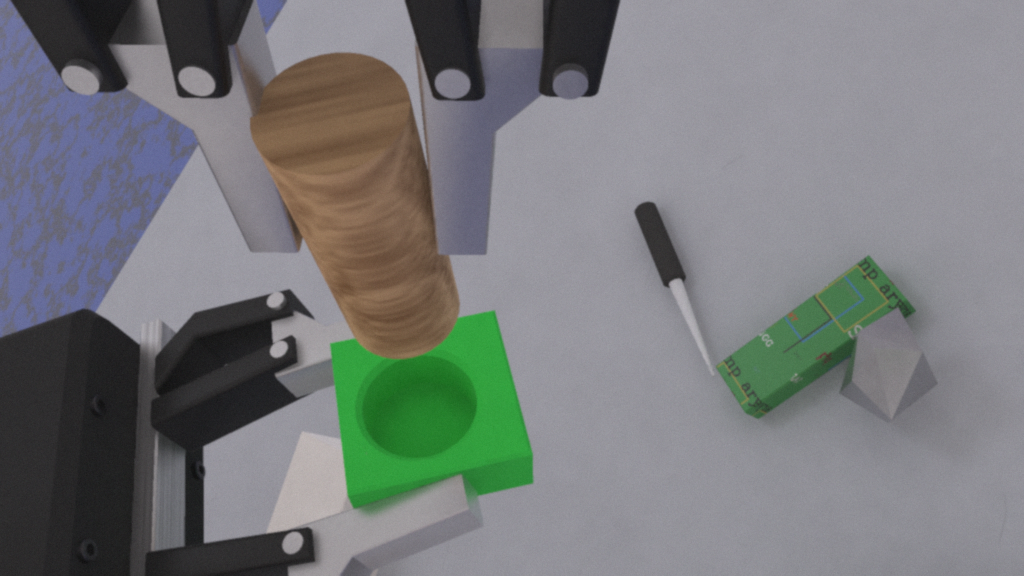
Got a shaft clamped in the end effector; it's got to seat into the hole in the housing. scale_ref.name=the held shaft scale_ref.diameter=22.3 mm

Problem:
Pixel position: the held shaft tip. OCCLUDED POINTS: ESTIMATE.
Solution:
(403, 307)

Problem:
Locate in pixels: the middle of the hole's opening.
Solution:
(419, 401)

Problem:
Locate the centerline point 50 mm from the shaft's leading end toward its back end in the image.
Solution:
(341, 142)

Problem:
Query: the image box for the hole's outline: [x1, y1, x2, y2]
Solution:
[361, 352, 476, 454]

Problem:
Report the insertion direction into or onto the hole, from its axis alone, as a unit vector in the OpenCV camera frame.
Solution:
[0.02, 0.59, 0.81]

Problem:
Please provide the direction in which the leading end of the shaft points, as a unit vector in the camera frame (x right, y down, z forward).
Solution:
[0.07, 0.50, 0.86]

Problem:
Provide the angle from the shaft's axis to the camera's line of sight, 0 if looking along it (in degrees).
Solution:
30.8°

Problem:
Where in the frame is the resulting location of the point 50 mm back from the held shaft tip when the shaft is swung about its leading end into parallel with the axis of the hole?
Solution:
(360, 115)

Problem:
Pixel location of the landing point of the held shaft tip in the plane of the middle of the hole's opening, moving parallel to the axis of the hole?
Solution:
(419, 377)

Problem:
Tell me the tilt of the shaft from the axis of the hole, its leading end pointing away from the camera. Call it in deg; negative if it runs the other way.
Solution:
+5.3

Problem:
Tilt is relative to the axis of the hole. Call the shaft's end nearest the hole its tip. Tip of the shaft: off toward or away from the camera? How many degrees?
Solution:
Away, 5.3°

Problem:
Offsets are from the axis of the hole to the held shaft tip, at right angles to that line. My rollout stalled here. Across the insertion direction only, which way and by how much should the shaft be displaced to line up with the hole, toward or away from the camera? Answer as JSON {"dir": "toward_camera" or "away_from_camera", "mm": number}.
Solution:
{"dir": "toward_camera", "mm": 6.0}

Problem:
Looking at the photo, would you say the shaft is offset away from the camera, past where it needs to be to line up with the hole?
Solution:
Yes

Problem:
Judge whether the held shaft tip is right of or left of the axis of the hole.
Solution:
right

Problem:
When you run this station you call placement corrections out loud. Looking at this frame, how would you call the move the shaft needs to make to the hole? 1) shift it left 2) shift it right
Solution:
1

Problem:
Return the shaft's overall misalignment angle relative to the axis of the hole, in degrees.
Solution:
6.7°
